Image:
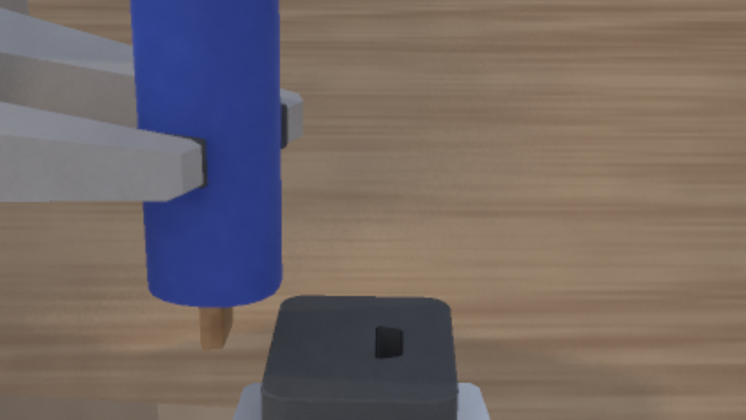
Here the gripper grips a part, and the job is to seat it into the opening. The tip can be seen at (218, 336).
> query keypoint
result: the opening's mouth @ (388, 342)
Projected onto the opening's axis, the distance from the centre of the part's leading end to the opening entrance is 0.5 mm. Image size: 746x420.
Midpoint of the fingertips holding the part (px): (247, 144)
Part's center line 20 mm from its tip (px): (211, 165)
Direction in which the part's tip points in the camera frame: [-0.02, 0.89, 0.45]
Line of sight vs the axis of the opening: 67°
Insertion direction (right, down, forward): [-0.01, 0.89, 0.45]
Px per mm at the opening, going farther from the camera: 3.5
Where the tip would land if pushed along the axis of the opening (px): (218, 340)
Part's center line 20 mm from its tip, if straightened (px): (210, 165)
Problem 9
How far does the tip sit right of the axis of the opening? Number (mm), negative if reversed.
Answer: -19.6
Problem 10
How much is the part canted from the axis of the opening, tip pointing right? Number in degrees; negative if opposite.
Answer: -1
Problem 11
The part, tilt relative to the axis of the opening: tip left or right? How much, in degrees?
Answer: 1° left
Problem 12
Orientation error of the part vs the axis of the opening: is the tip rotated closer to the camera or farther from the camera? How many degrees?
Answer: 0°
